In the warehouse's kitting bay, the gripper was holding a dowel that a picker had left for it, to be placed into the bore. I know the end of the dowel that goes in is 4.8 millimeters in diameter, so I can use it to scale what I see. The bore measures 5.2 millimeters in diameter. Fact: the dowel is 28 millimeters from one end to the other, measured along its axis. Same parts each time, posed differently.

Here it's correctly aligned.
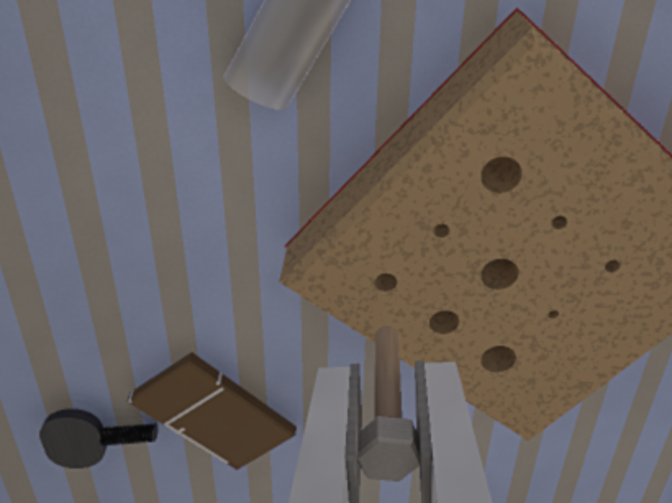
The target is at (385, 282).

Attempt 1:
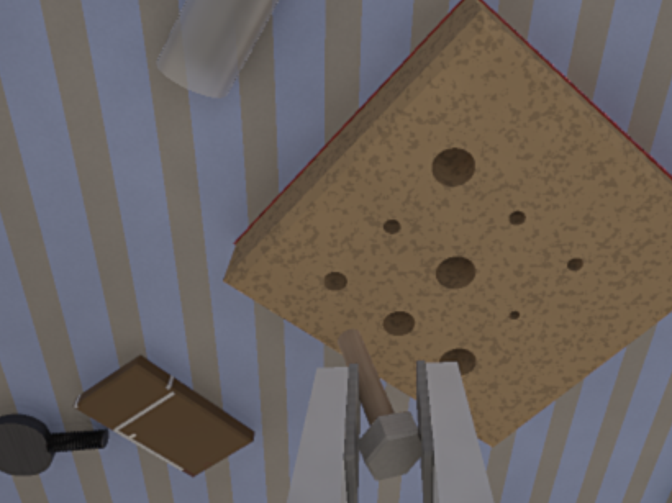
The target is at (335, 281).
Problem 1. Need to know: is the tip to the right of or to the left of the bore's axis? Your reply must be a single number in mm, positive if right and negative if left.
3.6

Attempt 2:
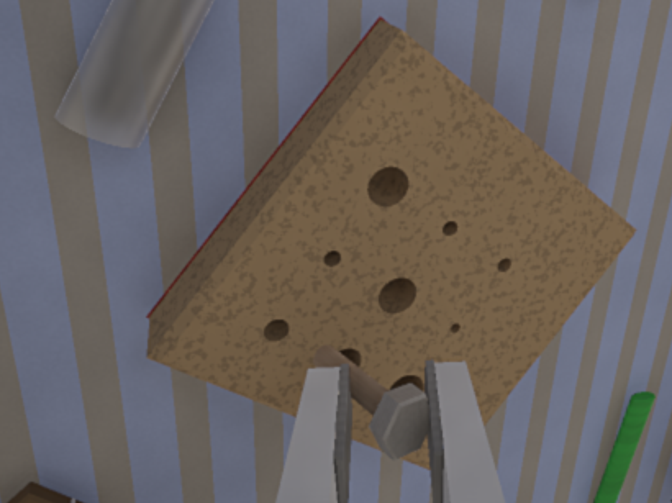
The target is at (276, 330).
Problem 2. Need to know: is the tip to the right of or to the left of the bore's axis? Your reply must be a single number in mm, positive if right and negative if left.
7.2

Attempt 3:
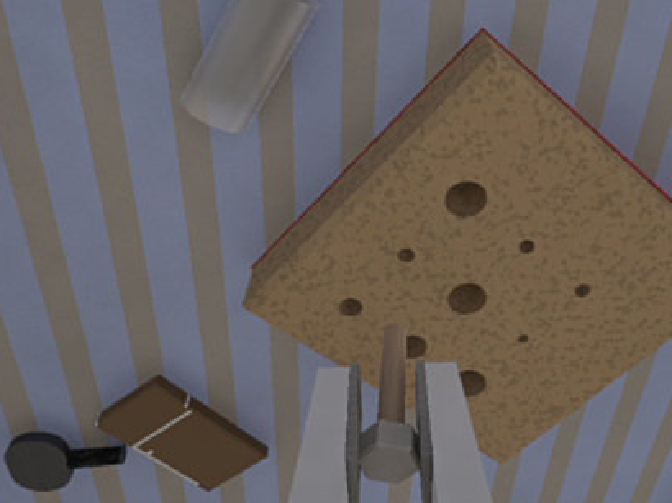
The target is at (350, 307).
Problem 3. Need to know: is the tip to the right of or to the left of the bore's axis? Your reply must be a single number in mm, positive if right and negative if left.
9.6

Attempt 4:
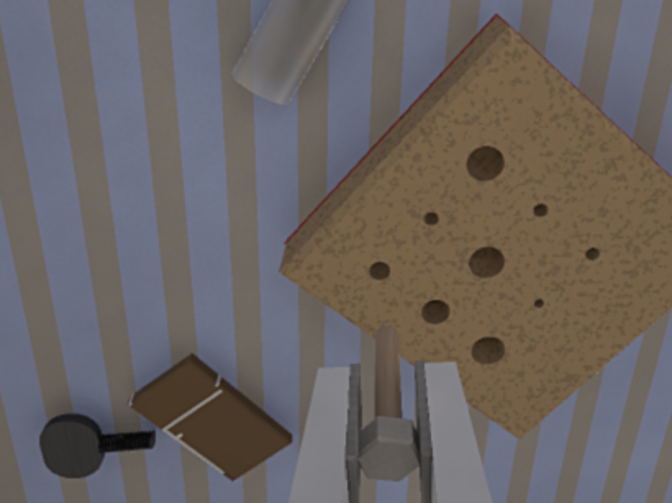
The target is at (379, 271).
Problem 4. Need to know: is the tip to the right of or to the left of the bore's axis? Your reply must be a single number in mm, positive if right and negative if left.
1.2
